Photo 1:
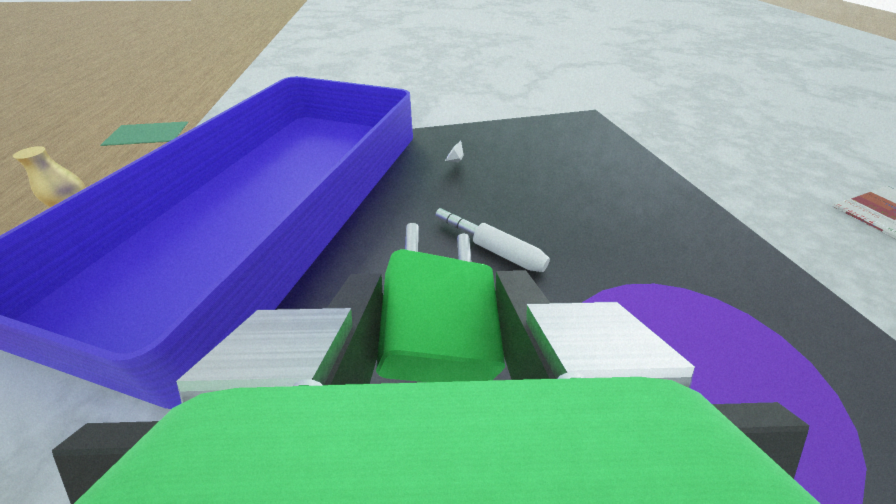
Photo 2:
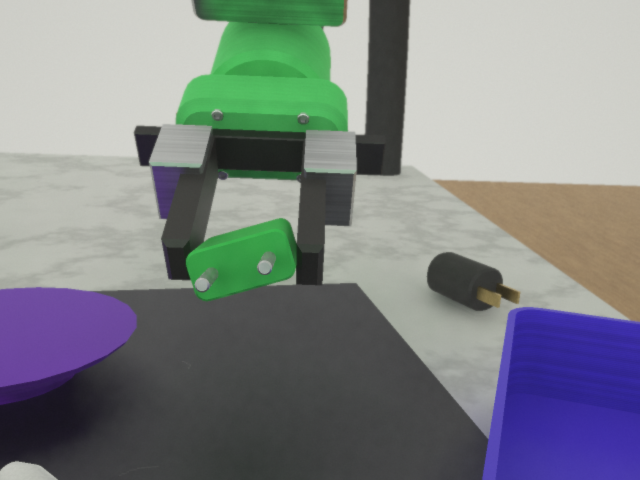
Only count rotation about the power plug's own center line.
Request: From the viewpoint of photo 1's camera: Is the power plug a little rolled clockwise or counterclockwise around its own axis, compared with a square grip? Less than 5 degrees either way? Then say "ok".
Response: Clockwise

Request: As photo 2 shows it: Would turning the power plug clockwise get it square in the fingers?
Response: Yes

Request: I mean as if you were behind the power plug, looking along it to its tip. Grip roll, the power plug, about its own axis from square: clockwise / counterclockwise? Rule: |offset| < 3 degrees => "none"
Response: Clockwise
